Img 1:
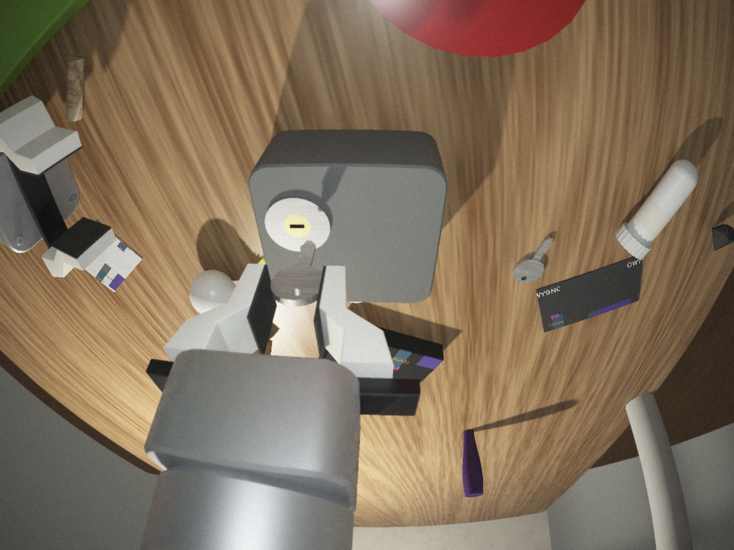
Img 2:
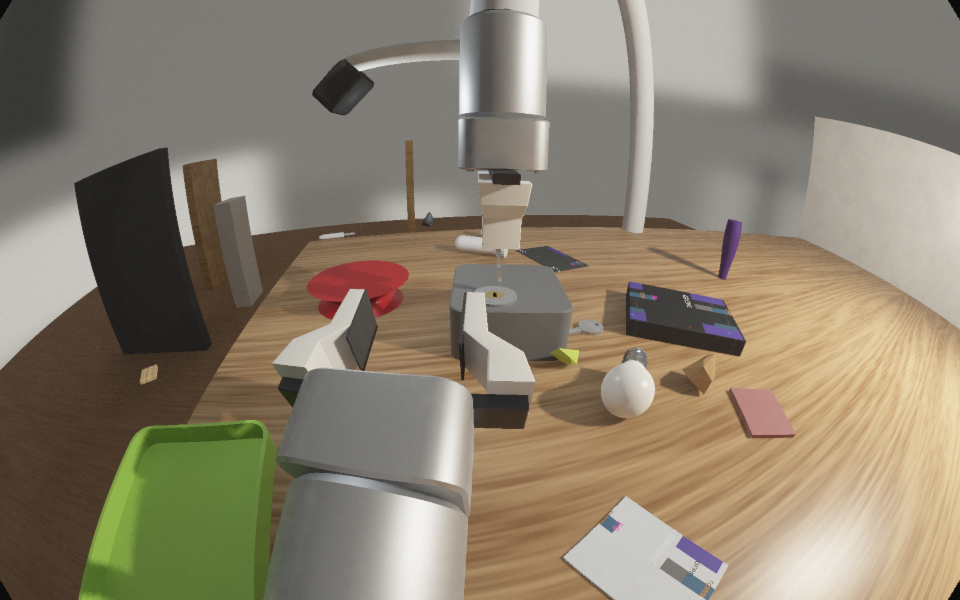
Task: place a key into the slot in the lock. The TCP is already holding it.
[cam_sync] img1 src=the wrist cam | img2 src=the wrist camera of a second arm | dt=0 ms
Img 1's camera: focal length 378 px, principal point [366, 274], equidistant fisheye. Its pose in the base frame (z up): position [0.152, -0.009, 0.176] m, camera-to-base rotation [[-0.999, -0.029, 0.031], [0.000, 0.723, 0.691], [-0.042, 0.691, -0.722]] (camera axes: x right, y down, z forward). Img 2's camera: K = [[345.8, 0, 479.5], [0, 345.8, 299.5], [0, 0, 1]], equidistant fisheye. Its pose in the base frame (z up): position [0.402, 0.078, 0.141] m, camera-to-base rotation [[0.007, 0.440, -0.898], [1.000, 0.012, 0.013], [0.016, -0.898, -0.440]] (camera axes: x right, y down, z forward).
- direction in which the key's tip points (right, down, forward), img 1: [0.02, -0.62, 0.78]
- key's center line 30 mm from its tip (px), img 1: [297, 286]
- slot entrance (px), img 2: [494, 294]
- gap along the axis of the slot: 7.3 mm
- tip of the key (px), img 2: [499, 281]
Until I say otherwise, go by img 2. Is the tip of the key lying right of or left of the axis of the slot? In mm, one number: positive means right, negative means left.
3.0
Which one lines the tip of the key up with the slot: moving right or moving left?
left
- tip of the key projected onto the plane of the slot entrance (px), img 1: [311, 232]
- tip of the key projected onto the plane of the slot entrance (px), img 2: [499, 290]
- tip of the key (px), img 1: [309, 242]
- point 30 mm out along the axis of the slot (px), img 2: [496, 252]
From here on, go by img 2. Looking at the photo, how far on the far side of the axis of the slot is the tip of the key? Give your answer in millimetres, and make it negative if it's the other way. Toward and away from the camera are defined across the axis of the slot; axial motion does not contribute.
6.6
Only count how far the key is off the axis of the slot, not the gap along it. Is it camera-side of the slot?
No.
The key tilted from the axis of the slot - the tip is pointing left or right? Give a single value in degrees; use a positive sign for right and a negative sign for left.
5
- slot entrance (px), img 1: [297, 226]
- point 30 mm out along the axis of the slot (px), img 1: [283, 271]
